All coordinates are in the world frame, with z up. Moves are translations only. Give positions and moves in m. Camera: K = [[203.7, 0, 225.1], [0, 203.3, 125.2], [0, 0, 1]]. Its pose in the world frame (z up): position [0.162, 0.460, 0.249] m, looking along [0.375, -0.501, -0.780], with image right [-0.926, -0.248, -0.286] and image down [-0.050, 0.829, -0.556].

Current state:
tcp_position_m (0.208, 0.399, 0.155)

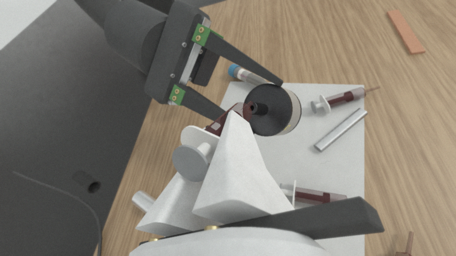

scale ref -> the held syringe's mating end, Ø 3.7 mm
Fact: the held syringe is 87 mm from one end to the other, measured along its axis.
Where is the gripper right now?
(0.208, 0.399, 0.155)
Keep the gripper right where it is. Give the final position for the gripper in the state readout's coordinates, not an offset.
(0.208, 0.399, 0.155)
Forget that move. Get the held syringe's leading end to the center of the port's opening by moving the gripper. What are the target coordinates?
(0.208, 0.401, 0.151)
